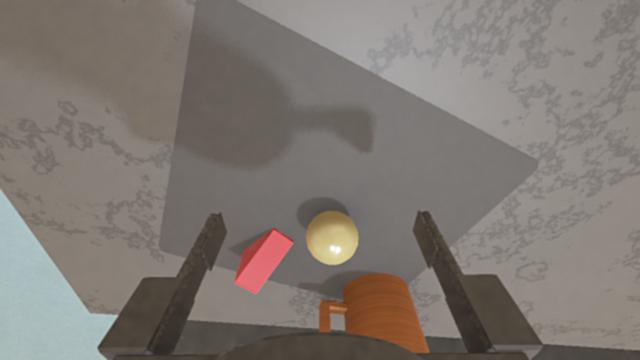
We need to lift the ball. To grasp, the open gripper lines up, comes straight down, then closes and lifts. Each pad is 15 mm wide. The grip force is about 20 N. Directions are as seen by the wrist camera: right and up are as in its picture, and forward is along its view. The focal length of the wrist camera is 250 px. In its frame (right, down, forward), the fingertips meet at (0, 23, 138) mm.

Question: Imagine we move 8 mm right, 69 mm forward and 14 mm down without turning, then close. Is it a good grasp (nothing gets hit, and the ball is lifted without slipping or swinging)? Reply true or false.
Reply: true
